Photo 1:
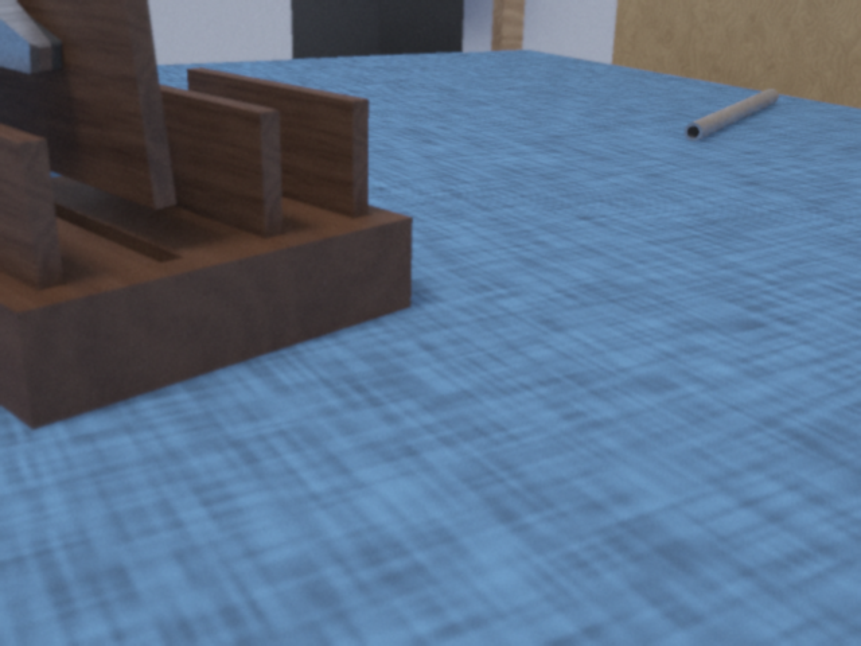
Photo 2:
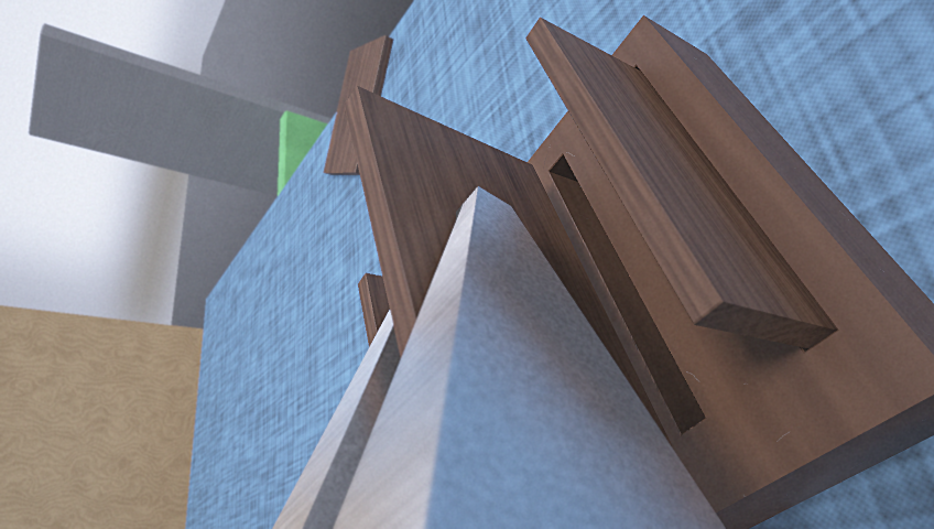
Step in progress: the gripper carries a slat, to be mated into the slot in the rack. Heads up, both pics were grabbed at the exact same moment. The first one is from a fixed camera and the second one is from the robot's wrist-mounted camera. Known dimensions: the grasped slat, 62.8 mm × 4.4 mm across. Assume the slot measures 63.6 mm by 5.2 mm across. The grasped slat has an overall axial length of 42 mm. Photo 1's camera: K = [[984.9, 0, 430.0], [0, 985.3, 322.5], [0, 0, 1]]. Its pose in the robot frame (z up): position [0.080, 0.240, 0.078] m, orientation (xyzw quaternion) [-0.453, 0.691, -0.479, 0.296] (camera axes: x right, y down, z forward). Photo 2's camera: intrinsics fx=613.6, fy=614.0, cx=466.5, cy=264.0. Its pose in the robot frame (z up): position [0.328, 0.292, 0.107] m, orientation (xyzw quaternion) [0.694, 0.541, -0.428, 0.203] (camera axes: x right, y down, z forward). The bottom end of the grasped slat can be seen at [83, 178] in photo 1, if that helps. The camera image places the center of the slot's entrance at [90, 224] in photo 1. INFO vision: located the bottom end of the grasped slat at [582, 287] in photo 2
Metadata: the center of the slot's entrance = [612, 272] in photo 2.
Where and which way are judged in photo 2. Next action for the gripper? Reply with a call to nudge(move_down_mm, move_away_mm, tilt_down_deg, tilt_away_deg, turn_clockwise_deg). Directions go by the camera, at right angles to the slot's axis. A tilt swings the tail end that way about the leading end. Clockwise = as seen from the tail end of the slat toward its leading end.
nudge(-4.0, 2.0, 3, 3, 1)
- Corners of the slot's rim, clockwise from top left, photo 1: [11, 196], [33, 193], [185, 256], [160, 262]
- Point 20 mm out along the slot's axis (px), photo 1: [79, 127]
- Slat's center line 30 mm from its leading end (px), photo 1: [57, 28]
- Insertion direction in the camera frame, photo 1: [-0.02, 0.93, 0.37]
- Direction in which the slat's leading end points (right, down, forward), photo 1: [0.03, 0.91, 0.41]
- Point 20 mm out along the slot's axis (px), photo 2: [531, 251]
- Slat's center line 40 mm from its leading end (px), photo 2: [390, 229]
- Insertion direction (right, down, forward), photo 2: [0.81, 0.18, 0.55]
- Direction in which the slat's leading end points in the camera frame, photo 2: [0.78, 0.23, 0.59]
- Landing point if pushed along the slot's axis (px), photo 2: [615, 295]
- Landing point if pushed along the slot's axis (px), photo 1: [88, 218]
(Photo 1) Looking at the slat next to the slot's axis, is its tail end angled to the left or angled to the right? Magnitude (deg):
Left, 4°
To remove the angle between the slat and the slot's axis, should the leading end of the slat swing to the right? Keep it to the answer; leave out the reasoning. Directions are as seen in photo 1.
No
